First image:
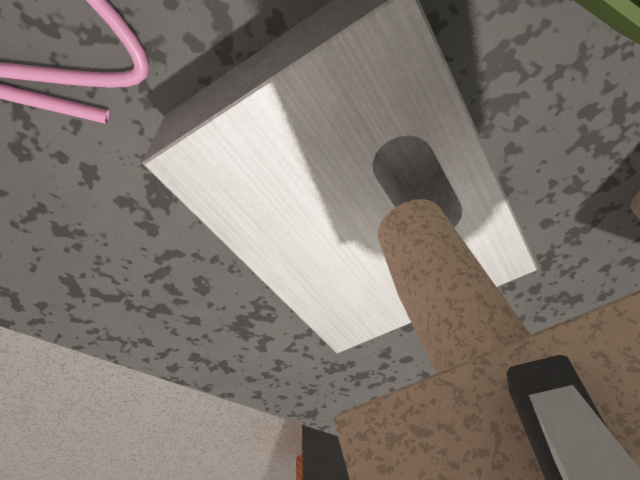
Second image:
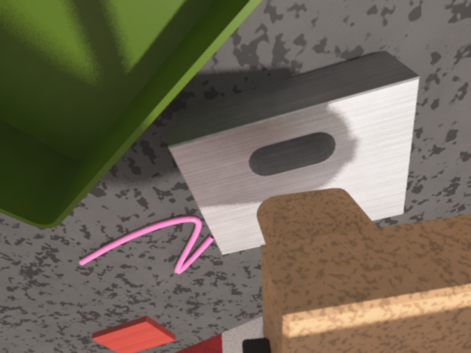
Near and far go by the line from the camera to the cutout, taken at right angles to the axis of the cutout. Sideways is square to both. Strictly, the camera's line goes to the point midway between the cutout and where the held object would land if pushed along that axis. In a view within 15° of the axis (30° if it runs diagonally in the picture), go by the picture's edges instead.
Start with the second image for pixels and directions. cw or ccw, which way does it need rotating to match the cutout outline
ccw
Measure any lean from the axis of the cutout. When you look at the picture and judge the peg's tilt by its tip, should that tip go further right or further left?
The tip should go further right.
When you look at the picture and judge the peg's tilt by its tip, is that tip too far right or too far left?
The tip is too far left.
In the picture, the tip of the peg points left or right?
left
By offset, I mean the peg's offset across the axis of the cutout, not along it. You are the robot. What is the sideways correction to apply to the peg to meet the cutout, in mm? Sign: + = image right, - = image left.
+2.8 mm
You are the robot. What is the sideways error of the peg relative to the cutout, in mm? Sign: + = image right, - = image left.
-2.8 mm
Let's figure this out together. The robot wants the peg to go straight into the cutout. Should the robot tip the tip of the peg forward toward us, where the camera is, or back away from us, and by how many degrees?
Forward toward us, 8 degrees.
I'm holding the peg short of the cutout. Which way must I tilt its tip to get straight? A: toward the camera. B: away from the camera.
A
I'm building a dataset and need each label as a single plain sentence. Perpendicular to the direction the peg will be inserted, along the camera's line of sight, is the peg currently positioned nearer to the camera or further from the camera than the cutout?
It is positioned further from the camera.
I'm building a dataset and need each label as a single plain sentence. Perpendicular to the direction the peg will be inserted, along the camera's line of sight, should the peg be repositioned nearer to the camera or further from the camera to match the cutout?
It should be repositioned nearer to the camera.
